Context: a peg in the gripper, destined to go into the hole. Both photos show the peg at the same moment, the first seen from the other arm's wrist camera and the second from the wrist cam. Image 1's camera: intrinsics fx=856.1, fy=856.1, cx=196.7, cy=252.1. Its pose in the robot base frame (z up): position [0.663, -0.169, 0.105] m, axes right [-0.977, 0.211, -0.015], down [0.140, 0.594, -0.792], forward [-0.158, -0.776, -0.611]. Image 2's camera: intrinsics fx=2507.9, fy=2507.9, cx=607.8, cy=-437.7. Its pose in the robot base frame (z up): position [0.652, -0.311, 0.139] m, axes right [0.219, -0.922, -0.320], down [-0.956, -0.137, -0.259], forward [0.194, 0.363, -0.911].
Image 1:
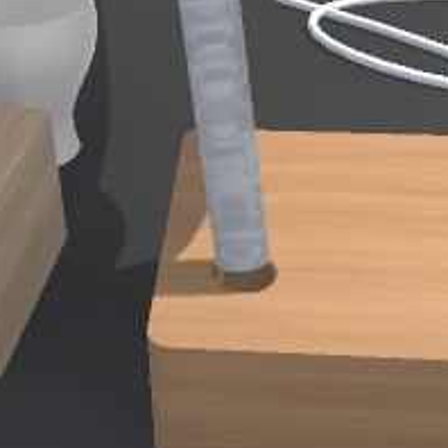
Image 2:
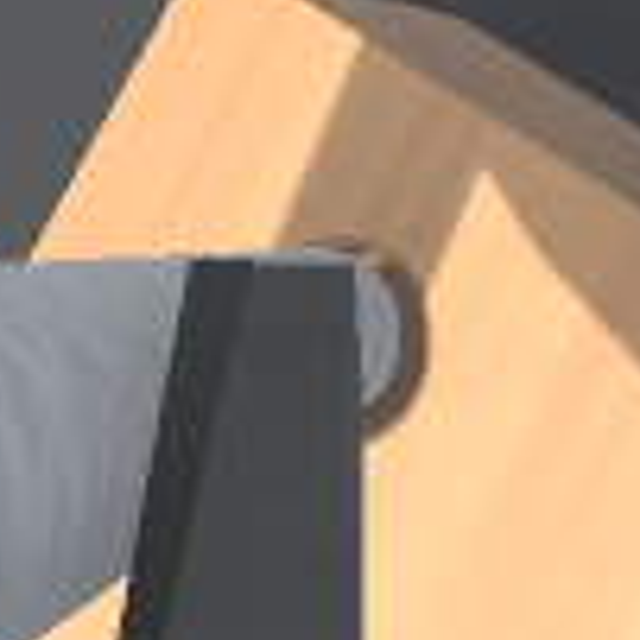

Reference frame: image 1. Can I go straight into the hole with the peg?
No. Swing the peg's rear end 8° right and 17° closer to the camera, pivoting on its leading end. Then slide it straight in.

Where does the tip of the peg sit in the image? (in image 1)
[243, 261]

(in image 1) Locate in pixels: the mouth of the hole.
[244, 271]

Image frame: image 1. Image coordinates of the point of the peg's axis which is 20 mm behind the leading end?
[225, 123]

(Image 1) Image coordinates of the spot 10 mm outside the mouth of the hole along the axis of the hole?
[245, 215]

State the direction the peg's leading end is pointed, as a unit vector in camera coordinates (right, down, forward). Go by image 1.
[0.14, 0.93, 0.34]

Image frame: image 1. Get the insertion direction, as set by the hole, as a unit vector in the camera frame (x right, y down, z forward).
[0.01, 0.79, 0.61]

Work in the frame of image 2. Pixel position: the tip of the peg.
[315, 335]

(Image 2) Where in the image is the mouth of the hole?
[338, 342]

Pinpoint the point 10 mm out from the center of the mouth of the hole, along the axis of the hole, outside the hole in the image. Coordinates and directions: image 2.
[240, 348]

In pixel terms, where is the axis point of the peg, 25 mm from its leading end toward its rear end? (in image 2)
[237, 363]

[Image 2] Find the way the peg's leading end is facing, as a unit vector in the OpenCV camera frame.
[0.00, 0.26, 0.97]

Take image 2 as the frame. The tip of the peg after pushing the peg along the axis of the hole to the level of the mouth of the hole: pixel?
[335, 334]

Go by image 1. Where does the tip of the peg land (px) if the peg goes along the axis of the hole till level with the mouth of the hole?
[242, 273]

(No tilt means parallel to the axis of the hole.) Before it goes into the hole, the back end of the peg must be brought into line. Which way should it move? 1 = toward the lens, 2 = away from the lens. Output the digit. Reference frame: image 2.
2
